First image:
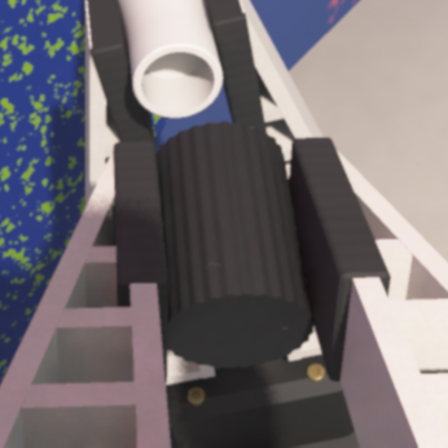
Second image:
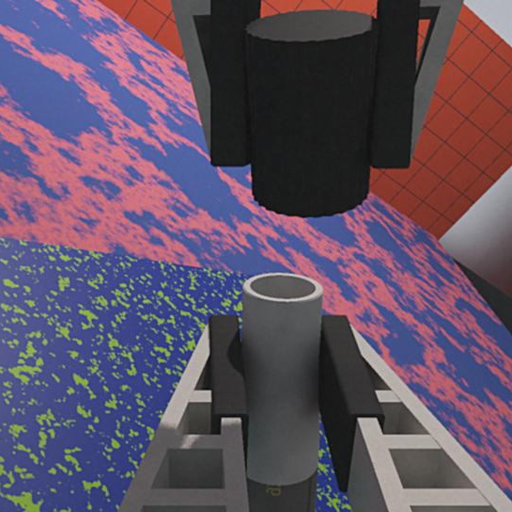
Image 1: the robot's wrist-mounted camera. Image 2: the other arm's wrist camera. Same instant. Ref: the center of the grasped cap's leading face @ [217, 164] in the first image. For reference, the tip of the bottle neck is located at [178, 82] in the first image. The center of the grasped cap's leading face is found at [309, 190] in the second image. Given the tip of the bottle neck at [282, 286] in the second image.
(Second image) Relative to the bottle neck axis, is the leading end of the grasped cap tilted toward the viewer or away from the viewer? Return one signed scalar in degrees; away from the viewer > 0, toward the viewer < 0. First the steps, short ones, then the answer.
If it were straight, the grasped cap would be seen about 77° from end-on
It's seen about 64° from end-on
Its rear end leans 77 - 64 = 13° toward the viewer, so its leading end points away from the viewer
=> 13

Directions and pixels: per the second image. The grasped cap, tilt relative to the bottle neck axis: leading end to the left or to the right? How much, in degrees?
Right, 3°

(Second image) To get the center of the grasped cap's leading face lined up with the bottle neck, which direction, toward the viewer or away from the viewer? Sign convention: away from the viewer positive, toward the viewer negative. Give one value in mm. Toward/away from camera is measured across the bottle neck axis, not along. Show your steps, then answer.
The second image: leading end at [309, 190], bottle neck at [282, 286]
The first image: leading end at [217, 164], bottle neck at [178, 82]
Let g be the gap along the axis, d the offset away from the second image's camera, and s the offset to the right in the second image
s ≈ 4.4 mm
In the second image it looks 19.1 mm out along the axis: 0.93 g + 0.36 d - 0.01 s = 19.1
In the first image it looks 15.1 mm out along the axis: 0.58 g - 0.81 d + 0.08 s = 15.1
Solving: g = 21.6 mm, d = -2.7 mm
=> 2.7

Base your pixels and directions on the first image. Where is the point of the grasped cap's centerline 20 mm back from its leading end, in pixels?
[229, 264]

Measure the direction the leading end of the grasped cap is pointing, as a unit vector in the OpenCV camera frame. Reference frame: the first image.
[-0.02, -0.73, 0.68]

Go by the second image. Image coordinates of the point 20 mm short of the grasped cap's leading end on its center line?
[310, 91]

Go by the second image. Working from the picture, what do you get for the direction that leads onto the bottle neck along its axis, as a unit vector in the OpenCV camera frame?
[0.00, 0.94, 0.35]

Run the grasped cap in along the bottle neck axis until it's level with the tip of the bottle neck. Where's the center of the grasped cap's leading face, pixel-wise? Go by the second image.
[303, 292]

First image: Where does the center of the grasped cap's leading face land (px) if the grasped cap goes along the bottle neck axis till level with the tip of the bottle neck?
[201, 92]

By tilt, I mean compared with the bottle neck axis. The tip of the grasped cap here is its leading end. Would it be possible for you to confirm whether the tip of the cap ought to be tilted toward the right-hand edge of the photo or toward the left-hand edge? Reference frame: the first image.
It ought to be tilted toward the left-hand edge.

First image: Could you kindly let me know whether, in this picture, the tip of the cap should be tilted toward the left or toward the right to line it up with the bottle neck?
The tip should be tilted toward the left.
